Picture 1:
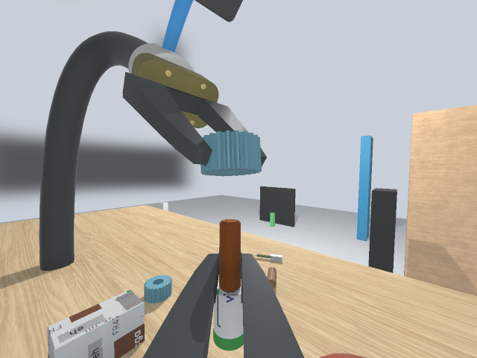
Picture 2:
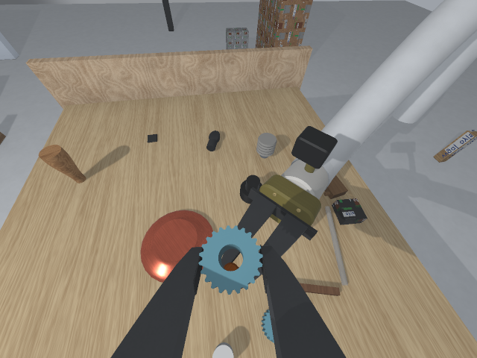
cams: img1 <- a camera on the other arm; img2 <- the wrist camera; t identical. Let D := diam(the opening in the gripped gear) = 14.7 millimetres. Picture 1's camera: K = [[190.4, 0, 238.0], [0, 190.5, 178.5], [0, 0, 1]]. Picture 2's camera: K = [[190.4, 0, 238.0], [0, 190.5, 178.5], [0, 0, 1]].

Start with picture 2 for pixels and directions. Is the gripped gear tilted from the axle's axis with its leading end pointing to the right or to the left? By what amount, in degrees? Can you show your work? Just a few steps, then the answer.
Leading end at [232, 260]
20 mm back along its center line: [230, 257]
If it were straight, that would be at [231, 254]
The difference has a component of 0.1 px to the left
At about 1.69 px/mm, that's 0.1 / 1.69 = 0.1 mm
Its tail end leans asin(0.1 / 20) = 0° that way
So: 0°
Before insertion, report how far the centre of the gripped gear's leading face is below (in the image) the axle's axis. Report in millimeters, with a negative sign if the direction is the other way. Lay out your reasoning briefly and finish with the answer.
Leading end at [232, 260], axle at [230, 271]
Gap along the axis ≈ 30.4 mm
Pushed straight on, it lands at [233, 265]
Its miss has a component of 5.7 px toward the top of the picture
Scale that way ≈ 1.35 px/mm
Offset = 5.7 / 1.35 = 4.2 mm
So: -4.2
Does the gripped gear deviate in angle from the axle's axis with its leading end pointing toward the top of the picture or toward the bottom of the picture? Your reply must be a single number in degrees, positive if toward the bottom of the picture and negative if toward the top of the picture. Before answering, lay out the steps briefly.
Leading end at [232, 260]
20 mm back along its center line: [230, 257]
If it were straight, that would be at [231, 254]
The difference has a component of 2.6 px toward the bottom of the picture
At about 1.81 px/mm, that's 2.6 / 1.81 = 1.4 mm
Its tail end leans asin(1.4 / 20) = 4° that way, so its leading end points toward the top of the picture
So: -4
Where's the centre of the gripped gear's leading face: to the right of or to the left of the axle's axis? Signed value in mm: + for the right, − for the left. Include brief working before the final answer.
Leading end at [232, 260], axle at [230, 271]
Gap along the axis ≈ 30.4 mm
Pushed straight on, it lands at [233, 265]
Its miss has a component of 2.6 px to the right
Scale that way ≈ 1.23 px/mm
Offset = 2.6 / 1.23 = 2.1 mm
So: +2.1
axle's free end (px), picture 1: [230, 220]
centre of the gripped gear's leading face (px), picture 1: [231, 172]
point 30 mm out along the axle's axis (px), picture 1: [230, 173]
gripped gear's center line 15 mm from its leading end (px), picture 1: [230, 149]
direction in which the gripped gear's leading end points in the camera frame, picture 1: [0.04, 0.99, -0.09]
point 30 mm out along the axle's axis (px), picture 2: [228, 266]
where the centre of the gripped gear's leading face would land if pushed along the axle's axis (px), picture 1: [231, 221]
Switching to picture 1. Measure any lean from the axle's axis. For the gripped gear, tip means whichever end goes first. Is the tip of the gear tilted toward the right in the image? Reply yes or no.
yes
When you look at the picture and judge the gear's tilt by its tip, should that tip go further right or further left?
The tip should go further left.
